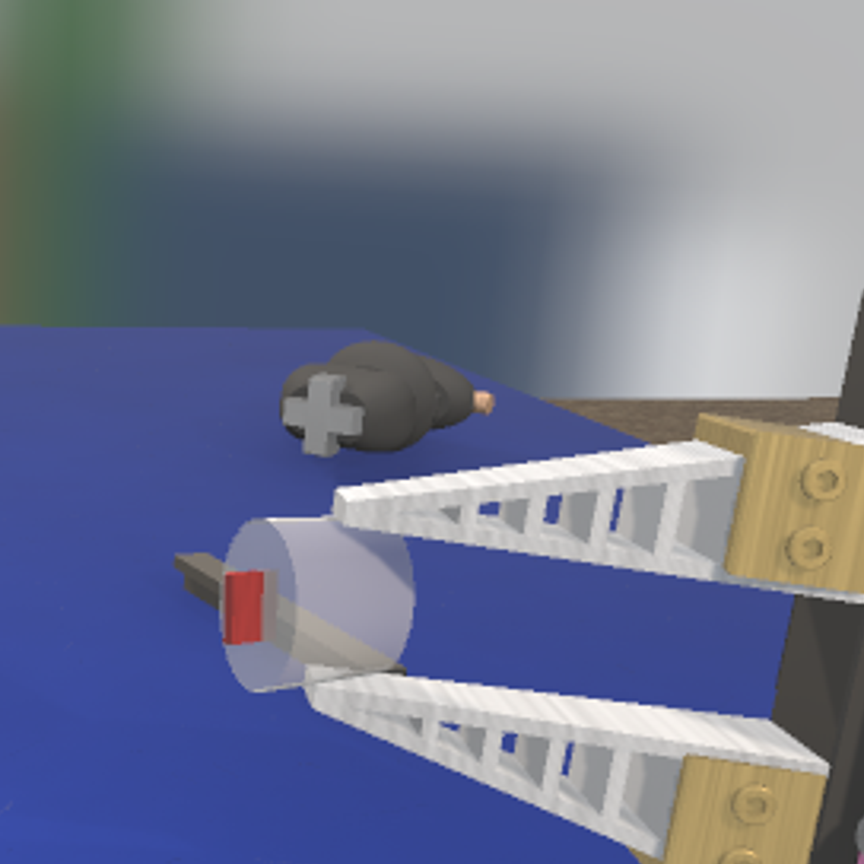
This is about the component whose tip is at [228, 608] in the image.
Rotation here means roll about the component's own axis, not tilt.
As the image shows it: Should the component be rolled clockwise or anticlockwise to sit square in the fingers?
clockwise
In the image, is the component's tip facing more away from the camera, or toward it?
toward
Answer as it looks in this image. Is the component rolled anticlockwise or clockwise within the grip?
anticlockwise
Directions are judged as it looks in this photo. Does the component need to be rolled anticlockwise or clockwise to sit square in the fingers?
clockwise
